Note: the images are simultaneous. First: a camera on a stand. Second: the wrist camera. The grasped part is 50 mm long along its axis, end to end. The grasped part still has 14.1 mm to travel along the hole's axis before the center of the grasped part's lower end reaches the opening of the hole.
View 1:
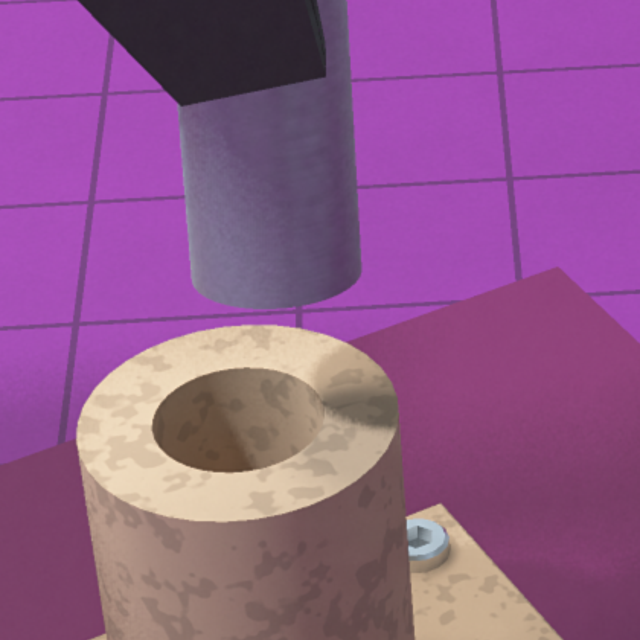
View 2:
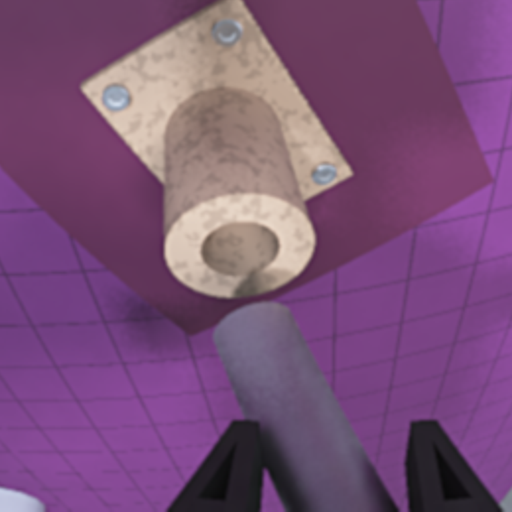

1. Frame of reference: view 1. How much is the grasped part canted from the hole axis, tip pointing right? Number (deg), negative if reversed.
-2

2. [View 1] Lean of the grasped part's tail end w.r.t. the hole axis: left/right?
Right

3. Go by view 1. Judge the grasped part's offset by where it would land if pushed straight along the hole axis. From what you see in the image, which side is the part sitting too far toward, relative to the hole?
The right

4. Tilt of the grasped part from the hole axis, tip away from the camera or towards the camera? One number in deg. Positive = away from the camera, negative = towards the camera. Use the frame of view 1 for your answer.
-10

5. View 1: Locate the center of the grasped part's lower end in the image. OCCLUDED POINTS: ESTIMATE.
(277, 273)

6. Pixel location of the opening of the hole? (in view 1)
(238, 418)

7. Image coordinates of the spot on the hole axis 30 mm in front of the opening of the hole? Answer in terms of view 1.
(202, 101)

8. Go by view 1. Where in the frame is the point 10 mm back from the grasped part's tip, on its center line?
(268, 154)

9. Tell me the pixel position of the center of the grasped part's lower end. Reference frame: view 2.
(253, 328)

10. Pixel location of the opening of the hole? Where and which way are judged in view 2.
(240, 250)

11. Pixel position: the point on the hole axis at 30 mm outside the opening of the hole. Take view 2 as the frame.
(269, 400)

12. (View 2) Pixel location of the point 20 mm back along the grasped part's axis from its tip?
(301, 432)

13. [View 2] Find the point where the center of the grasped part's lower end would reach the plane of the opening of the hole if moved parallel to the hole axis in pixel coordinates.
(242, 266)

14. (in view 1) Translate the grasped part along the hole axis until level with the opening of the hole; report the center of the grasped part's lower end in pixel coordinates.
(291, 416)
